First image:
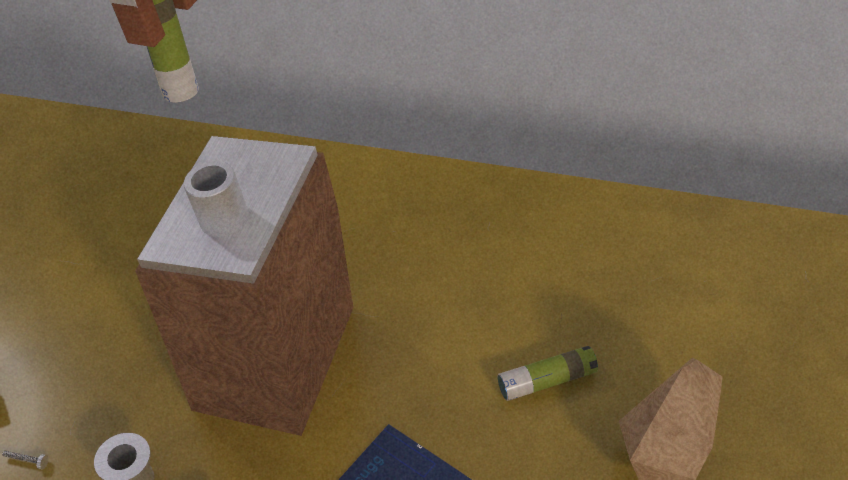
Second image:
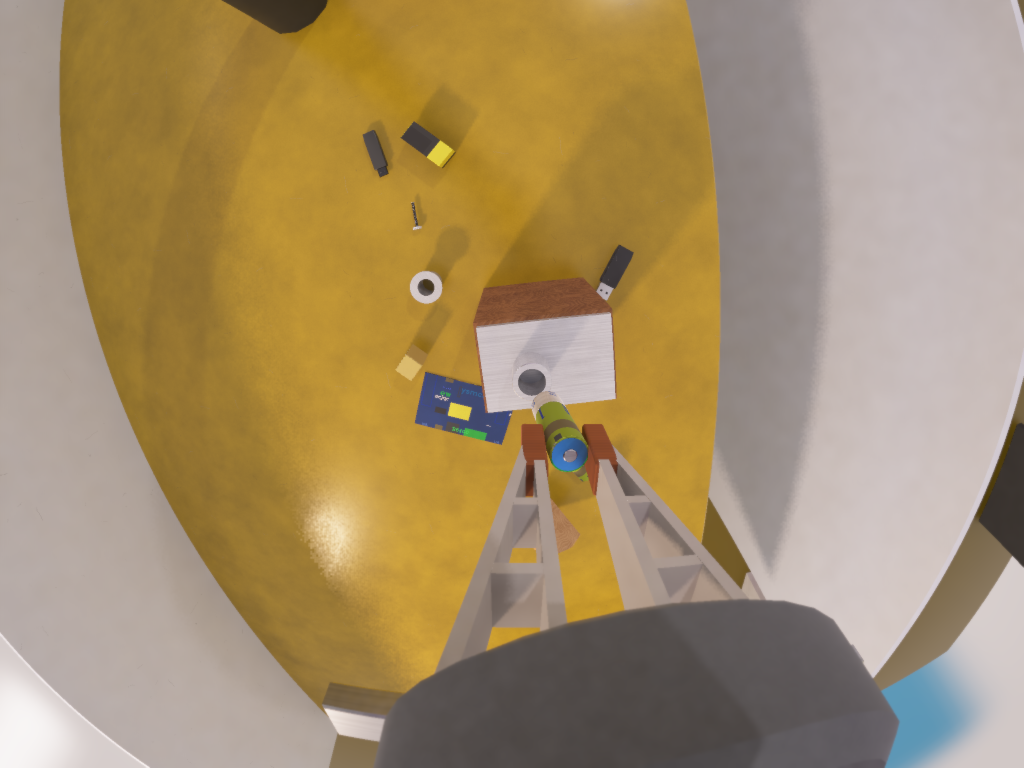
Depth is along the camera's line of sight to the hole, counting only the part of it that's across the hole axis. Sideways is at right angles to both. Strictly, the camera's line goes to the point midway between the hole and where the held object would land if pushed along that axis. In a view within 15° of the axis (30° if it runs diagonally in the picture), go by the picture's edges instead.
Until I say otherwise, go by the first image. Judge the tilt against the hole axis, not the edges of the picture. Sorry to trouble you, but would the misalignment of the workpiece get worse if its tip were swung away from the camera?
No
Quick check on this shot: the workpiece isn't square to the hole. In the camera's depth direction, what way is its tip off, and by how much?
Toward the camera, 4°
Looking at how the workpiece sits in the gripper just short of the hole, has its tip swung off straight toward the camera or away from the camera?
Its tip has swung 4° toward the camera.
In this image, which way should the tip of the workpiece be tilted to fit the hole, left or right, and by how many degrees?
Right, 3 degrees
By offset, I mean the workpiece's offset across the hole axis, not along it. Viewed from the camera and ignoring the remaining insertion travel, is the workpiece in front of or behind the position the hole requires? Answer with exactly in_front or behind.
behind
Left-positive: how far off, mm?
-1.9 mm
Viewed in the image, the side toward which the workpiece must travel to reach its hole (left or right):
Left
